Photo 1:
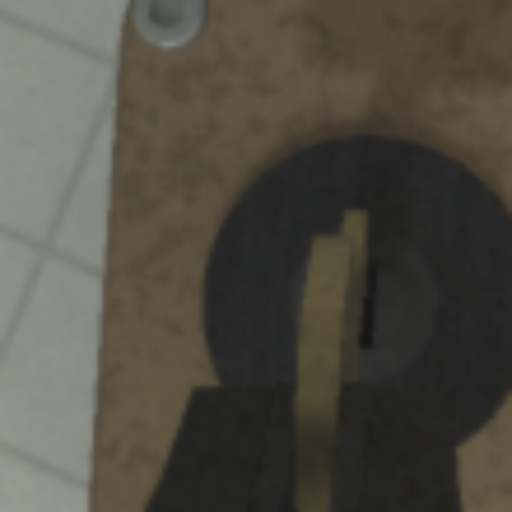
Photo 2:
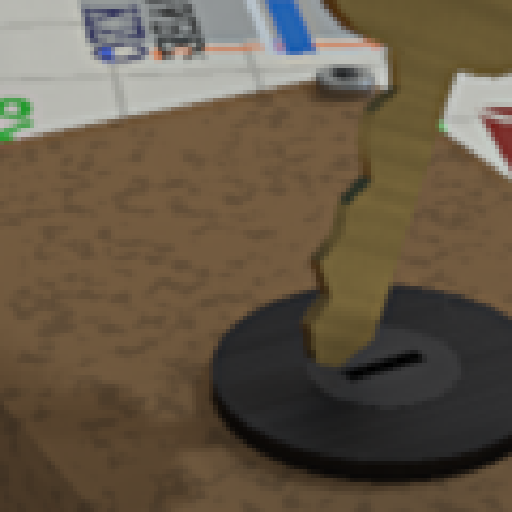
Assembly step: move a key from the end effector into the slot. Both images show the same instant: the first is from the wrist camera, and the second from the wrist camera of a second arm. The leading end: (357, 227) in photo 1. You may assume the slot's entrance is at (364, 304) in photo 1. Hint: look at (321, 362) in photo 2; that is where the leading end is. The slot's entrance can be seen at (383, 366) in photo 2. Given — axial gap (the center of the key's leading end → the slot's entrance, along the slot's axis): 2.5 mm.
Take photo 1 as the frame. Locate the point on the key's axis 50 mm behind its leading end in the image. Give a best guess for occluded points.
(321, 496)

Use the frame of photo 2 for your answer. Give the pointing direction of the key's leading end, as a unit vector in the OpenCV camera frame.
[-0.31, 0.95, 0.07]

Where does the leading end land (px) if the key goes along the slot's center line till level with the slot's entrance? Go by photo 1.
(364, 229)

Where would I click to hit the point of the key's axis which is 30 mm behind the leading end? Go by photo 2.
(426, 30)

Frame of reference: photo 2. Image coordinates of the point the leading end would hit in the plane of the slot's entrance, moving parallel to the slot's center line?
(320, 387)

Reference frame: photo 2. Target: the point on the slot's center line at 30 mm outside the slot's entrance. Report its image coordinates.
(395, 53)

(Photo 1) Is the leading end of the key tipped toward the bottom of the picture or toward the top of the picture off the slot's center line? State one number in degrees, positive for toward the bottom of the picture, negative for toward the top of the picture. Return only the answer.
-26

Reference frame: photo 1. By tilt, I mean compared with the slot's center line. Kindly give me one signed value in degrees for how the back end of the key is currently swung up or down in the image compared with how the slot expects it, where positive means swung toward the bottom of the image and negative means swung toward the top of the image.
+26°

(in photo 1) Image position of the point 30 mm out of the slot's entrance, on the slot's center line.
(272, 286)

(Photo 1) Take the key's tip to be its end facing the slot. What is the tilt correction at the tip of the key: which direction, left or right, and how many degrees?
Right, 9°

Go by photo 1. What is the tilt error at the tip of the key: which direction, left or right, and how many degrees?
Left, 9°

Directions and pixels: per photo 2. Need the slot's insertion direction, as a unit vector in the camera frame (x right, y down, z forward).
[-0.07, 0.87, 0.49]

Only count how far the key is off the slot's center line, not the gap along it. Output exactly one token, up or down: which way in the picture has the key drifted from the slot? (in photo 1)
up

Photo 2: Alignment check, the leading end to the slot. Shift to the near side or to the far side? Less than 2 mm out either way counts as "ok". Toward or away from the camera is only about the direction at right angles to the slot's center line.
far side

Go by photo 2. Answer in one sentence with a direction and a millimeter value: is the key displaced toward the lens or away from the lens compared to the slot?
It is displaced 4 mm toward the lens.
